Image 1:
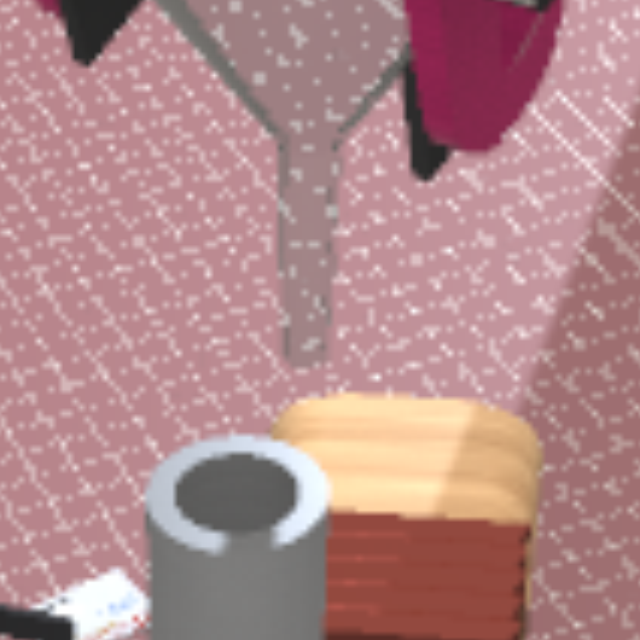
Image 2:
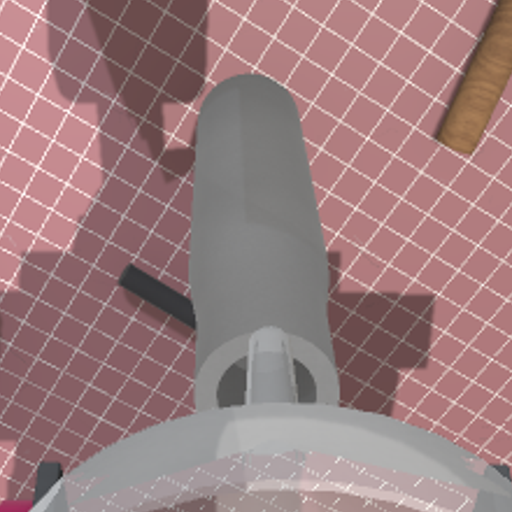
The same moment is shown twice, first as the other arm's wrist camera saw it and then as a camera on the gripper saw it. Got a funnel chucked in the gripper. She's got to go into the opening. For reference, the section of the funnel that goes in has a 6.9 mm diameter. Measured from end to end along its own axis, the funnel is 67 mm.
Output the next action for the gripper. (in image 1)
Tilt the funnel's back end 2° to the near side, pivoting on its tip. Move the funnel 7.6 mm left and 12.0 mm to the near side. Then slide it straight in.
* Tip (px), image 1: [304, 354]
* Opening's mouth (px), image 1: [236, 493]
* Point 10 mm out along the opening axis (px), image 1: [237, 423]
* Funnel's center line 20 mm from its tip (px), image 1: [308, 199]
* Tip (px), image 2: [269, 345]
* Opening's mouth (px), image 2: [266, 395]
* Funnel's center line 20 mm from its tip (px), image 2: [272, 425]
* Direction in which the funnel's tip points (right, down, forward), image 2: [0.04, -0.50, 0.87]
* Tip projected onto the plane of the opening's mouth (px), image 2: [267, 308]
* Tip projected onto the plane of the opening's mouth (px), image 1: [302, 427]

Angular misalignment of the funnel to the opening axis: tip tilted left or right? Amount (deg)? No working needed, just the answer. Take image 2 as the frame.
1° right
